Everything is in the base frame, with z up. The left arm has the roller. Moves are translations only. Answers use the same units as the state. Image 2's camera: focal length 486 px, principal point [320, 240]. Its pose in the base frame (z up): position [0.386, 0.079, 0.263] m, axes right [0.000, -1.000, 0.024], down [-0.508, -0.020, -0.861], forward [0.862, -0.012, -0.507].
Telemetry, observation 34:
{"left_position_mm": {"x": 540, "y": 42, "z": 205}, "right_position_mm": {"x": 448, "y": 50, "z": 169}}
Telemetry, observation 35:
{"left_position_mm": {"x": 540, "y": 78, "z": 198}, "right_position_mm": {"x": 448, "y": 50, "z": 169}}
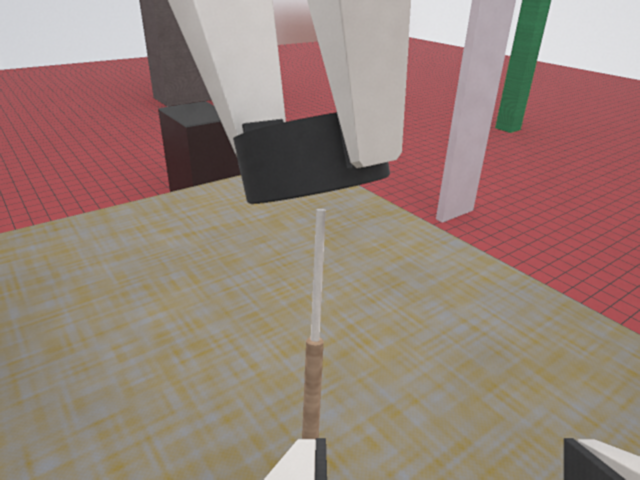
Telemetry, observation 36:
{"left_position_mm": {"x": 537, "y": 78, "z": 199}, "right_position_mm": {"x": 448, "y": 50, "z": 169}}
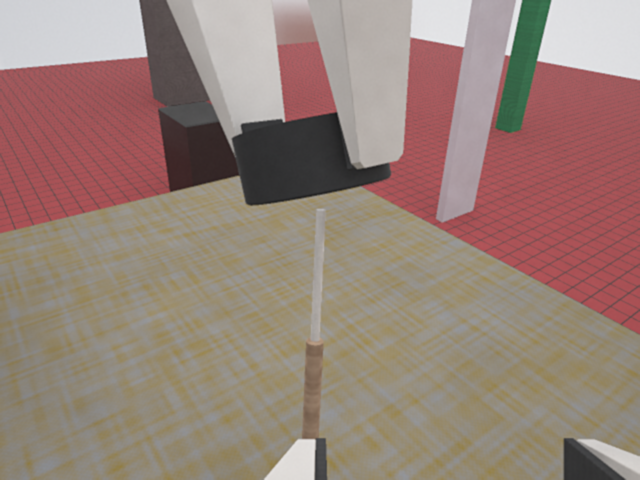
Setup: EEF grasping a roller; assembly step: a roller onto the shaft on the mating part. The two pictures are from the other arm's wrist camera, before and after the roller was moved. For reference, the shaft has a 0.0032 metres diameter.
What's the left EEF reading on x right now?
537

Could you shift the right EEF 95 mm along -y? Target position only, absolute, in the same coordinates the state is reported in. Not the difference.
{"x": 448, "y": -45, "z": 169}
